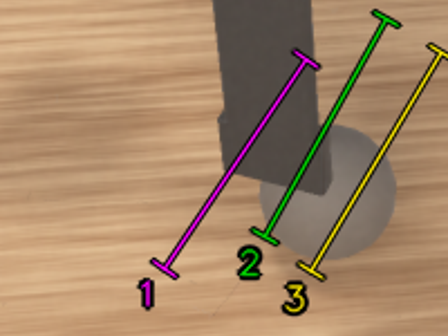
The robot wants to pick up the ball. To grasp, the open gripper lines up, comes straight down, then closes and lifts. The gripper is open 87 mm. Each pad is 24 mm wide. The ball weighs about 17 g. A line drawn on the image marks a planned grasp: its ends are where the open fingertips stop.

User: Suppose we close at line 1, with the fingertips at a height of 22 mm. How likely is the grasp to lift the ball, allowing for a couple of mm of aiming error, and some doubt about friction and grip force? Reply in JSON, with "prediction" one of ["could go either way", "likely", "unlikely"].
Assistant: {"prediction": "unlikely"}
